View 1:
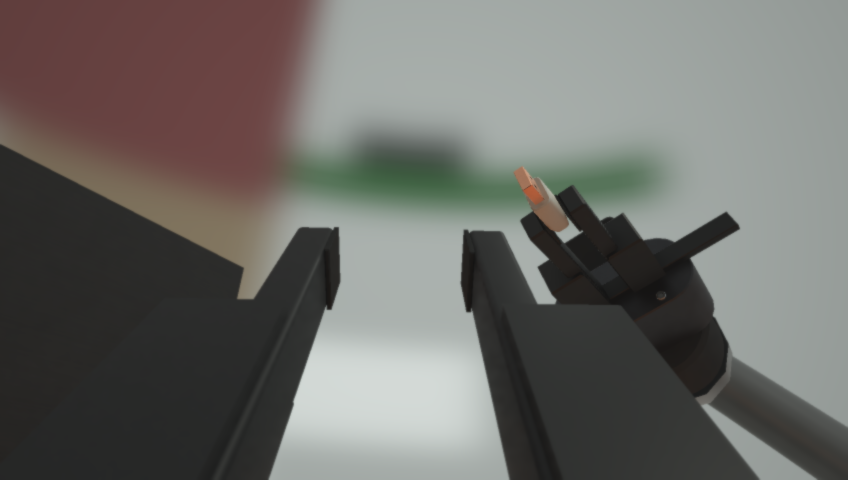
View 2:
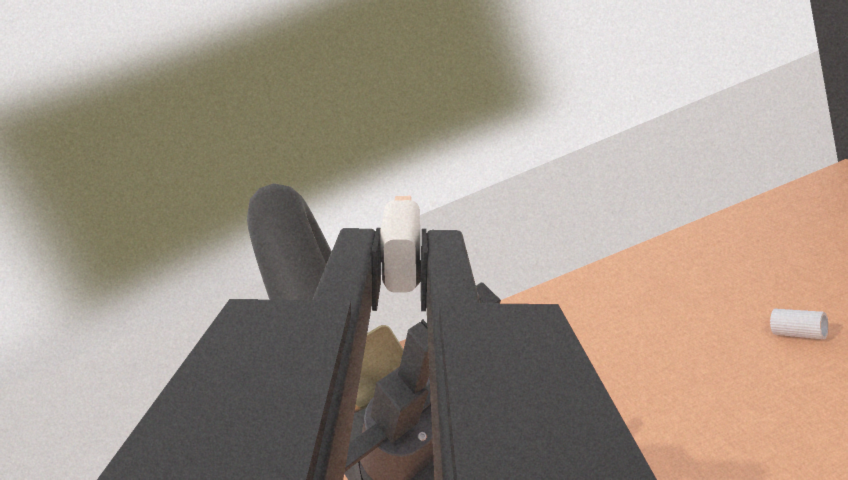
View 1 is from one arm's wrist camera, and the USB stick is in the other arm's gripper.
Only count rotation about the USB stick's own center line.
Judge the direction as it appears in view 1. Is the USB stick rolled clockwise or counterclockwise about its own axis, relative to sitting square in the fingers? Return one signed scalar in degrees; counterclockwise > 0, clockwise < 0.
-2

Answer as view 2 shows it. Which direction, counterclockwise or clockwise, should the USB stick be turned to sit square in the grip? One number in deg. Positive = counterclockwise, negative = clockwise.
-2
